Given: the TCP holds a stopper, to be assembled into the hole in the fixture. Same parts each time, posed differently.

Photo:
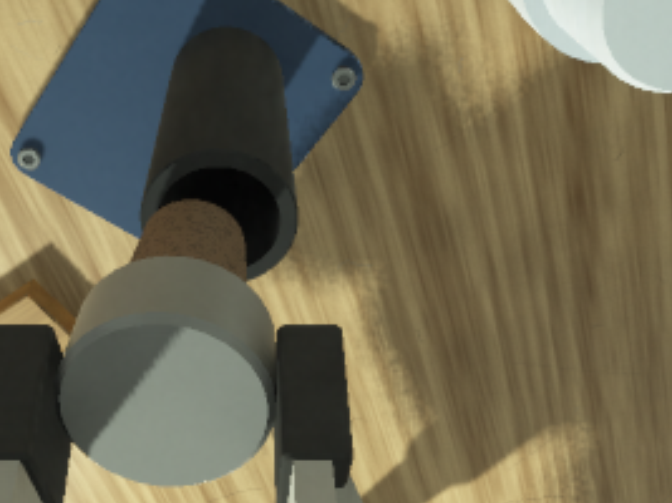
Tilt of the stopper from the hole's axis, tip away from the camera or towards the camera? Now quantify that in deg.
Away, 2.2°
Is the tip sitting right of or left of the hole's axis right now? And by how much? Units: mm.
Left, 4 mm
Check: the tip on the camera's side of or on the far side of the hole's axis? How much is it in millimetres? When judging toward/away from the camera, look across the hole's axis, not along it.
Far side, 4 mm
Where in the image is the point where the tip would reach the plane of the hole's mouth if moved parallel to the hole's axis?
[194, 237]
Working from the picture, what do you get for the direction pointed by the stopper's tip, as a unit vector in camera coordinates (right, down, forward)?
[0.04, -0.45, 0.89]
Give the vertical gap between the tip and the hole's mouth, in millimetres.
3 mm

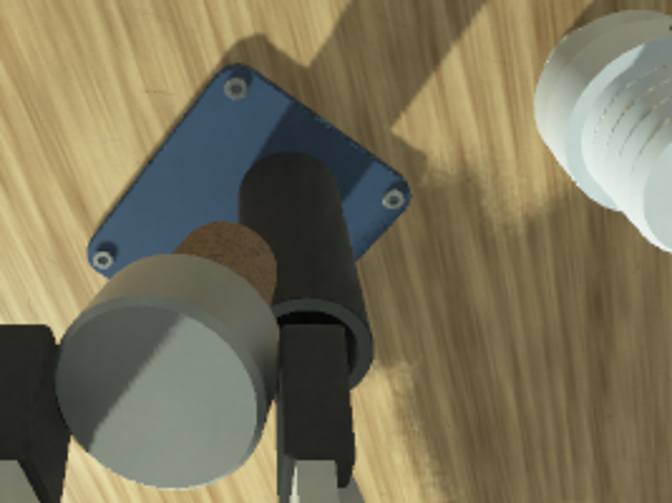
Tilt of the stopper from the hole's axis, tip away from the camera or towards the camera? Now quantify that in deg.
Away, 9.1°
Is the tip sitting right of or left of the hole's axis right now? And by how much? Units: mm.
Left, 13 mm
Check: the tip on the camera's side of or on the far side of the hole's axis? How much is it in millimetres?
Camera's side, 26 mm
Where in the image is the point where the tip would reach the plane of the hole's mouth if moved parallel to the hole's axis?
[227, 240]
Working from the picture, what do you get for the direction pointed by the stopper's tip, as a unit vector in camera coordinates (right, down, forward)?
[0.20, -0.32, 0.93]
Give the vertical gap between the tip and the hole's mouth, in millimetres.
10 mm

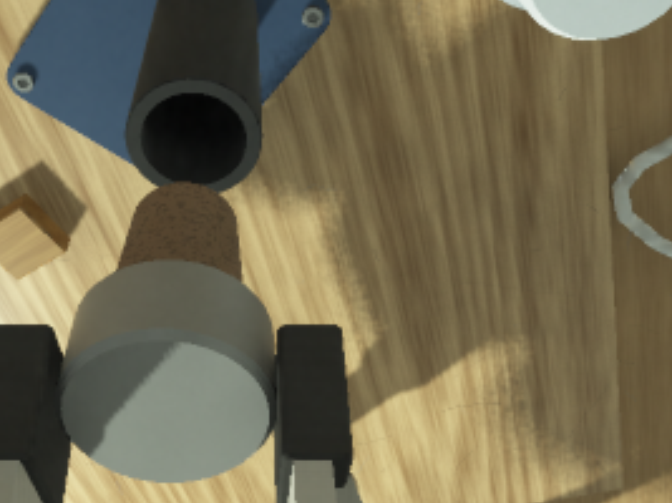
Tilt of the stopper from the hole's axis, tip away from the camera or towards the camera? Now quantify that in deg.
0.0°
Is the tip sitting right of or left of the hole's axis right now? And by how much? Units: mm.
0 mm
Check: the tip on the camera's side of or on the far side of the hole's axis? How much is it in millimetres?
0 mm
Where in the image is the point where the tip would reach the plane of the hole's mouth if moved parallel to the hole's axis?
[193, 140]
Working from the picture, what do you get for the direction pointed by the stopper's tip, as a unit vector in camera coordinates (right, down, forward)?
[0.00, -0.55, 0.83]
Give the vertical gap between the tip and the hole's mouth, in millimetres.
29 mm

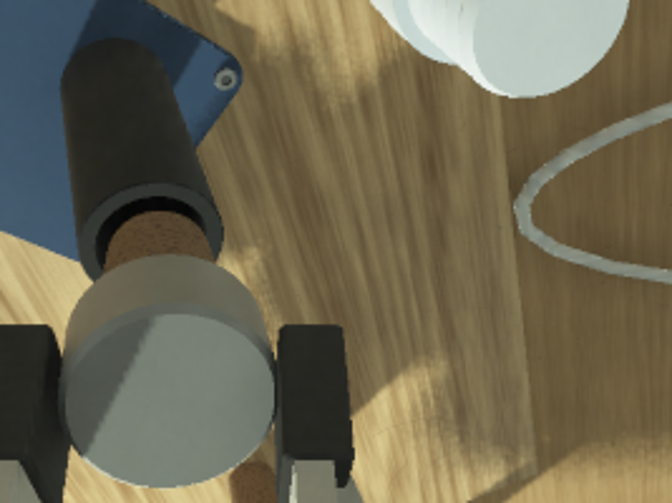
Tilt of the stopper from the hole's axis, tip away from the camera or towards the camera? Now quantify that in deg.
Away, 11.5°
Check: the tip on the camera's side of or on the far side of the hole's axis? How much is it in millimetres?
Camera's side, 4 mm
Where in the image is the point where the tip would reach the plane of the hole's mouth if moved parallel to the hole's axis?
[150, 224]
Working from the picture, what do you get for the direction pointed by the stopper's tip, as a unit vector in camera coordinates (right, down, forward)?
[-0.13, -0.38, 0.92]
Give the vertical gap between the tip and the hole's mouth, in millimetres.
10 mm

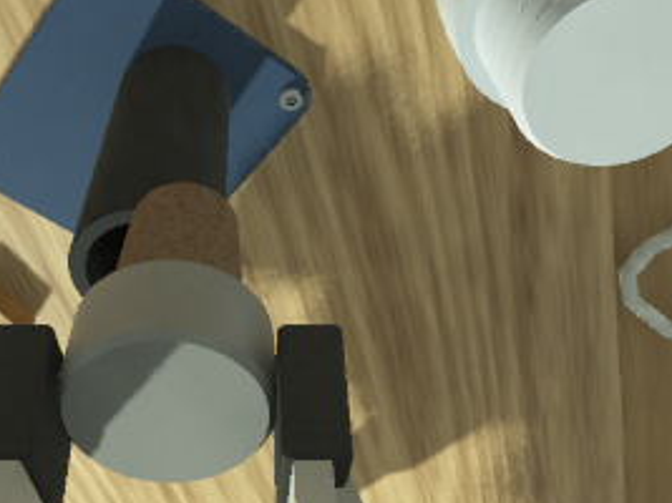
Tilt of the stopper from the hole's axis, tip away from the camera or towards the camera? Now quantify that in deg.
Away, 0.3°
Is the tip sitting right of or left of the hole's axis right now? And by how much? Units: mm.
Right, 6 mm
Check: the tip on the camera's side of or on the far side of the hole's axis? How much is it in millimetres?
Camera's side, 11 mm
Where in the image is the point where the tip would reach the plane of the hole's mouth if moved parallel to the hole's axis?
[185, 224]
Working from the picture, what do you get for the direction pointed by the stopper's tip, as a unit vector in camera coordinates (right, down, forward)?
[0.00, -0.55, 0.83]
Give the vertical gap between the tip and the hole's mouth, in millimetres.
1 mm
